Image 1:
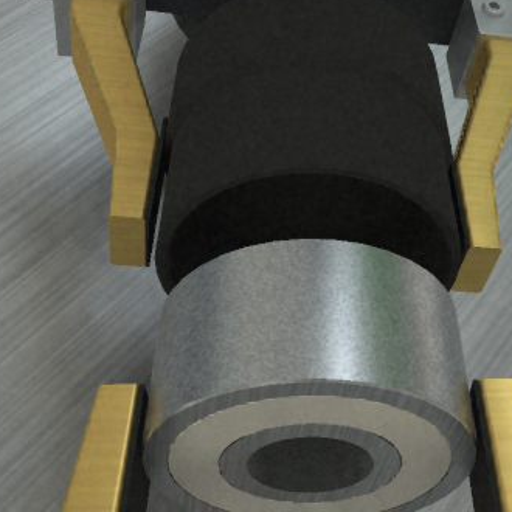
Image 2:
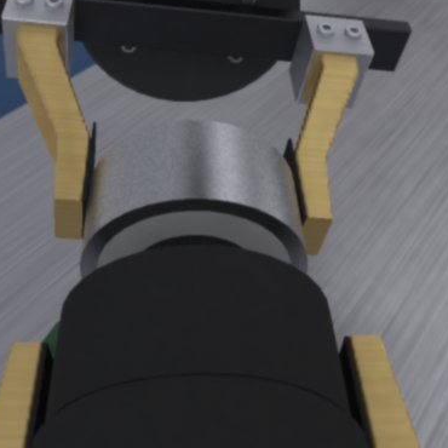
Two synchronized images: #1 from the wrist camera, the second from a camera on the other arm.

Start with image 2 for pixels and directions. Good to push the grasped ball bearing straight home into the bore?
Yes. It's lined up and straight, so guide it straight in.
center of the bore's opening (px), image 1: (308, 271)
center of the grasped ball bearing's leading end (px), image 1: (309, 332)
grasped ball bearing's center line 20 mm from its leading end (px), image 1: (310, 459)
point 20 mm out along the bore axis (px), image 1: (309, 382)
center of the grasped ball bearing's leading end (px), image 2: (193, 273)
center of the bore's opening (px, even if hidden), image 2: (195, 324)
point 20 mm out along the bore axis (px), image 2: (192, 239)
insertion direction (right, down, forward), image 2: [0.01, 0.71, -0.71]
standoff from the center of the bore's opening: 11.5 mm
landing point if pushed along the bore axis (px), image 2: (195, 324)
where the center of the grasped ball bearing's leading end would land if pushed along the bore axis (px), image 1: (308, 271)
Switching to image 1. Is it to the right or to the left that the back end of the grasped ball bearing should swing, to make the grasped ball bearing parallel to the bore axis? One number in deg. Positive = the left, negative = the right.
0
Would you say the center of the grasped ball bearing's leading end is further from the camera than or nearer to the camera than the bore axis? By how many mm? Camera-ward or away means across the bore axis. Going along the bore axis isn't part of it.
0.0 mm
